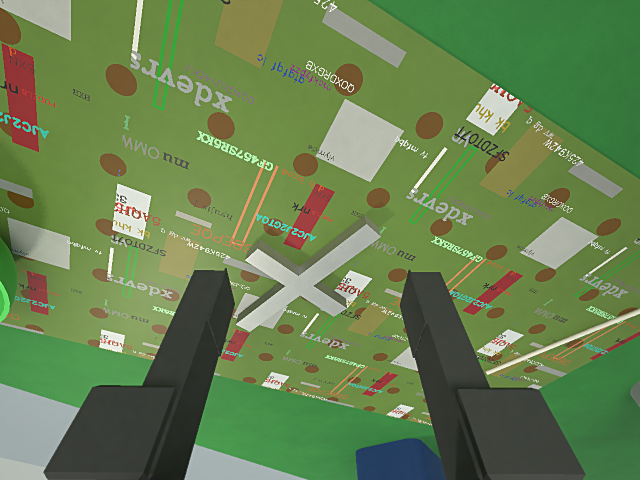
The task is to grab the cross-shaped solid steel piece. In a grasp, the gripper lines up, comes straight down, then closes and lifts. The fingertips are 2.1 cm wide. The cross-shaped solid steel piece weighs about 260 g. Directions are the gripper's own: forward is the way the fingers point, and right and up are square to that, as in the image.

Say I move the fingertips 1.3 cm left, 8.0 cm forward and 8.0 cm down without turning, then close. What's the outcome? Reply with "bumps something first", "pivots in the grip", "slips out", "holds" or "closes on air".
holds

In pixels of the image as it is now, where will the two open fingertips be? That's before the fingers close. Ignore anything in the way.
(254, 282) and (346, 283)

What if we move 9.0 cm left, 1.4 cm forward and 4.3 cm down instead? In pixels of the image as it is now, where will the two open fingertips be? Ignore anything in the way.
(78, 322) and (213, 323)

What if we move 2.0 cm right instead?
(280, 287) and (452, 288)

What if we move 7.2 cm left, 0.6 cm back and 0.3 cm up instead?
(38, 292) and (222, 293)
